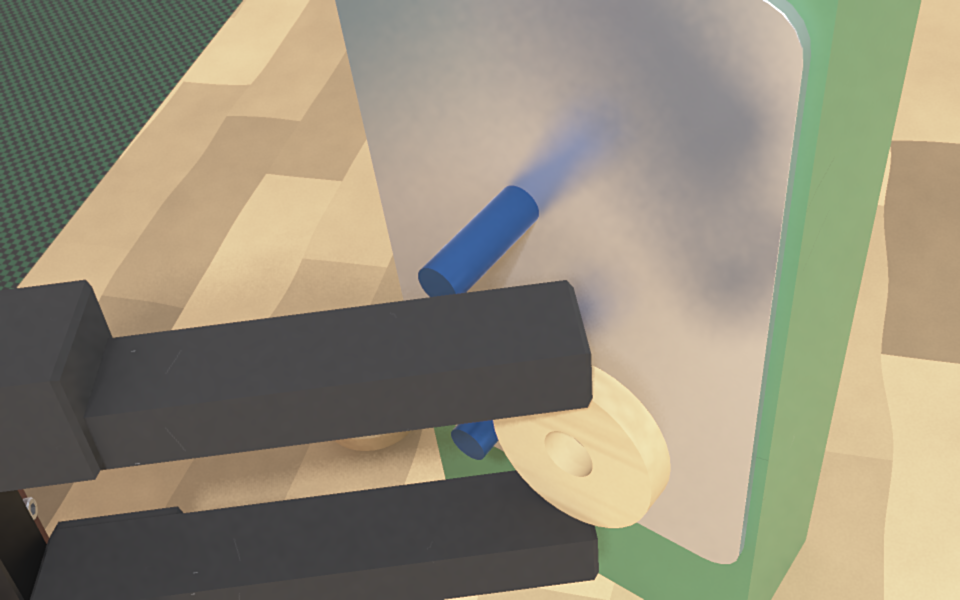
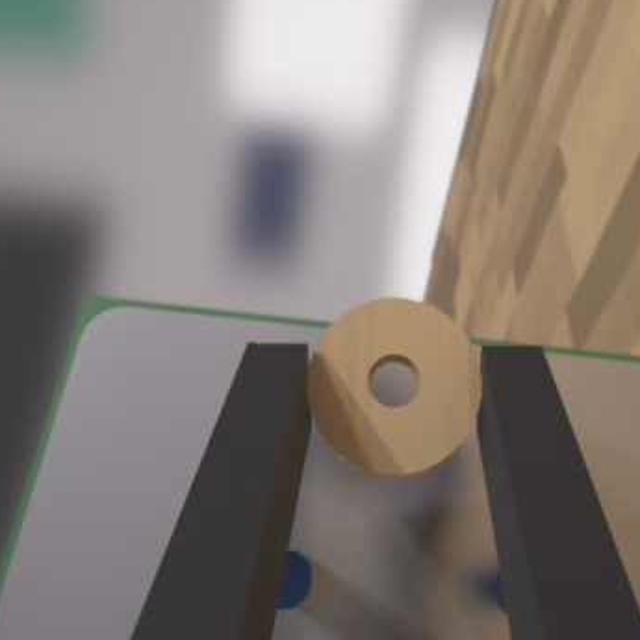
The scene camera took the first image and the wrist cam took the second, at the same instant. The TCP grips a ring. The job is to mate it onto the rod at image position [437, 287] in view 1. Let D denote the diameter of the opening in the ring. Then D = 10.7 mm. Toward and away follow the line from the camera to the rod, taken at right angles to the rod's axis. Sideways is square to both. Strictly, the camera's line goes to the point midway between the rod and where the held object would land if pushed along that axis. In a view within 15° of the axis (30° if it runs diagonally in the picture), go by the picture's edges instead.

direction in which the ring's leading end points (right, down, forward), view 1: [0.61, -0.53, 0.59]
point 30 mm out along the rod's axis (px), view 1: (335, 388)
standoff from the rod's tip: 3.2 mm
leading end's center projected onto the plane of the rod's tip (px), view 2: (392, 390)
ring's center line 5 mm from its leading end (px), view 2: (394, 382)
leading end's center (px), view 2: (394, 387)
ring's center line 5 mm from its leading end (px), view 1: (574, 447)
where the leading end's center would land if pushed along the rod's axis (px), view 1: (598, 419)
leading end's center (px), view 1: (589, 430)
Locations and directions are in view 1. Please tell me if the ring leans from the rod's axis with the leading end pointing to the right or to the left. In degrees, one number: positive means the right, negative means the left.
+4
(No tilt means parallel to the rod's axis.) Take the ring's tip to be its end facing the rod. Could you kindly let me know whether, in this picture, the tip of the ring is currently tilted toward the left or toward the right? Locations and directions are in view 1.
The tip is tilted toward the right.
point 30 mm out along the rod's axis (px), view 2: (279, 591)
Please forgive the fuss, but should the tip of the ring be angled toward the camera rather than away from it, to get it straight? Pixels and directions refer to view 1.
Yes
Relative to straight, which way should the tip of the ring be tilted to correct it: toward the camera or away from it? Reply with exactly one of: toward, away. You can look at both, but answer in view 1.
toward
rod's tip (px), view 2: (285, 579)
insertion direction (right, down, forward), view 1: [0.59, -0.62, 0.52]
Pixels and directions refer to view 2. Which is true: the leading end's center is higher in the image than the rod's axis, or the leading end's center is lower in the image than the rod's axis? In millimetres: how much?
35.0 mm higher
